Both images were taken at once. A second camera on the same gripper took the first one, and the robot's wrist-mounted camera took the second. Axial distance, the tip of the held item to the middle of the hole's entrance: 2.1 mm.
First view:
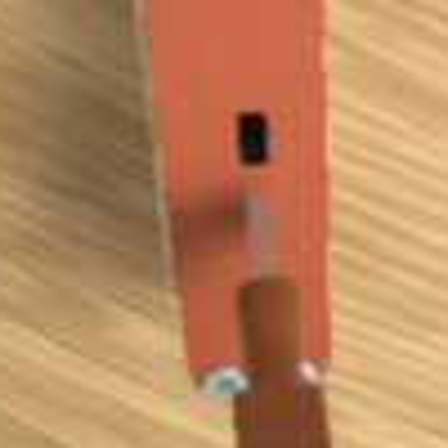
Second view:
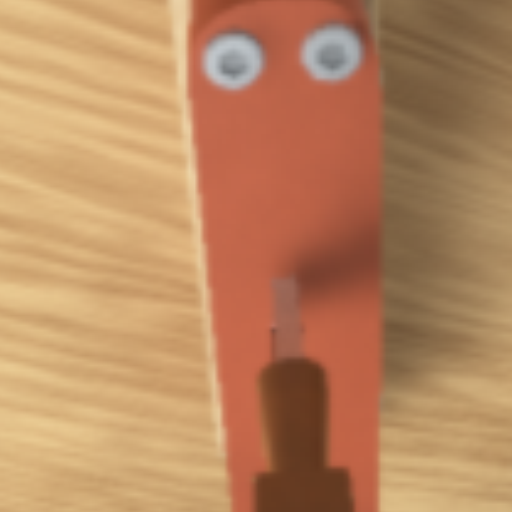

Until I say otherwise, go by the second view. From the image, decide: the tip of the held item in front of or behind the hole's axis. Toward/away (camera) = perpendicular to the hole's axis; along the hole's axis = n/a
in front
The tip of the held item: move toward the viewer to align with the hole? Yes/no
no
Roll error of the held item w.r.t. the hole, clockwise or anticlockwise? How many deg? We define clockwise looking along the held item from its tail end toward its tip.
0°
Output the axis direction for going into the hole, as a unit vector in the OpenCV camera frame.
[-0.01, -0.43, 0.90]
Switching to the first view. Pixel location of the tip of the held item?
(259, 215)
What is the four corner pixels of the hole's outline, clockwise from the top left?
(235, 113), (267, 111), (270, 164), (239, 166)
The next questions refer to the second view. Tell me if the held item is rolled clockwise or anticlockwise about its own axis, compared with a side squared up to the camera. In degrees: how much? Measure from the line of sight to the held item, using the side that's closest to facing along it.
Can't tell exactly from this view: somewhere between 22° clockwise and 7° anticlockwise. A closer look or another angle would help.
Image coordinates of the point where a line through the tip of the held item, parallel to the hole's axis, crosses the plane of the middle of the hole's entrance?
(283, 287)
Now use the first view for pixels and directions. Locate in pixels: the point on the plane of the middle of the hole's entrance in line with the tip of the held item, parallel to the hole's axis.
(258, 204)
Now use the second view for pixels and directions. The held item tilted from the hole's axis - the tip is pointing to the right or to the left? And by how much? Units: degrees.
0°
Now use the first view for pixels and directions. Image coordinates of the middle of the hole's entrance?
(253, 139)
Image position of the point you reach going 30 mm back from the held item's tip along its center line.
(278, 417)
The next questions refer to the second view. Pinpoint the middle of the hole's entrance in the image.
(288, 349)
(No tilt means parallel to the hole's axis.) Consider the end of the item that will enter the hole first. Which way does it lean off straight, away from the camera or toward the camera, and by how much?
Away from the camera, 2°
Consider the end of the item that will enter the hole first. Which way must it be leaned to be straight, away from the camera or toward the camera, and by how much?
Toward the camera, 2°
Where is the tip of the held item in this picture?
(284, 299)
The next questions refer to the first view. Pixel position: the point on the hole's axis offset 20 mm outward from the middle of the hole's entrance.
(263, 252)
